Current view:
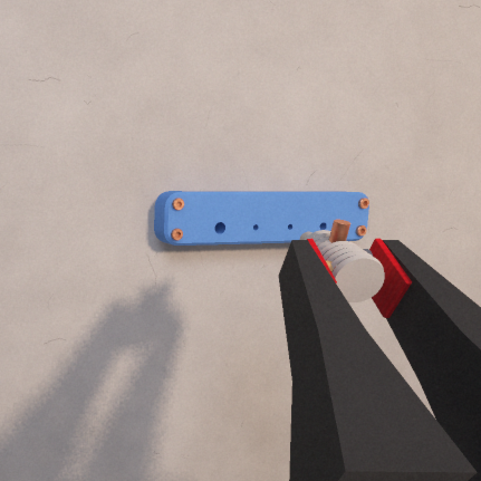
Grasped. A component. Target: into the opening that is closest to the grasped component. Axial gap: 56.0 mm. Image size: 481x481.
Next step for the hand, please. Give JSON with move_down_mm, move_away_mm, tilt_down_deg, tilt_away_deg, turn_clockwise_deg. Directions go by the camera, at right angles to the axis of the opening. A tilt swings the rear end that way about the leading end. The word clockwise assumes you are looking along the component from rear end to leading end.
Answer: {"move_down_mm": 2.0, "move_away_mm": -0.6, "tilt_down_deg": -16, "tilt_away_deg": 12, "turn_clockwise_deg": 0}
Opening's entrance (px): (220, 228)
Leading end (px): (306, 238)
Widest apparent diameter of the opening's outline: 12 px
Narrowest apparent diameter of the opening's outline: 11 px
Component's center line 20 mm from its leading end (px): (334, 260)
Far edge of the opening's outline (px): (225, 229)
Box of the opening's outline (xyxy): [214, 222, 225, 234]
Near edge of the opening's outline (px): (214, 227)
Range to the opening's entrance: 24.1 cm
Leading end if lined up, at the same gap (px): (304, 243)
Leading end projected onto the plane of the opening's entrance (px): (222, 224)
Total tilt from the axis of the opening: 20°
